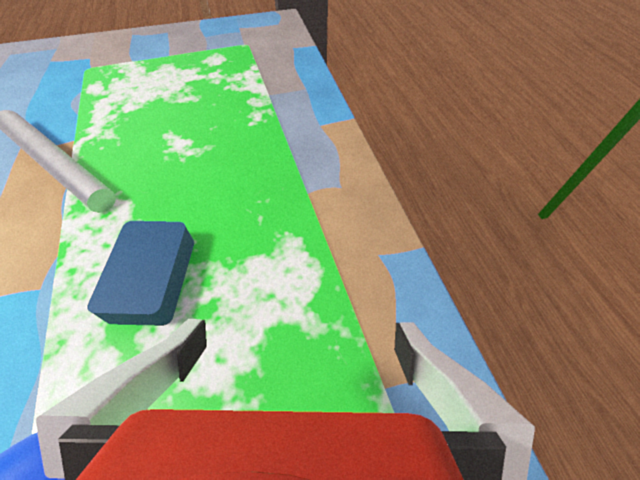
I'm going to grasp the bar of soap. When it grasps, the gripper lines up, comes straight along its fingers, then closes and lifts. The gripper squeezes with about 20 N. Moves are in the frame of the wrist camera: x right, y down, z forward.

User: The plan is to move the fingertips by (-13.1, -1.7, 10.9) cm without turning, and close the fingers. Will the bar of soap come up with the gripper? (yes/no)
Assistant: yes

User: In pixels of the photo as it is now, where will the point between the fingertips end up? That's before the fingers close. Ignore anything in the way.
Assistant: (147, 275)
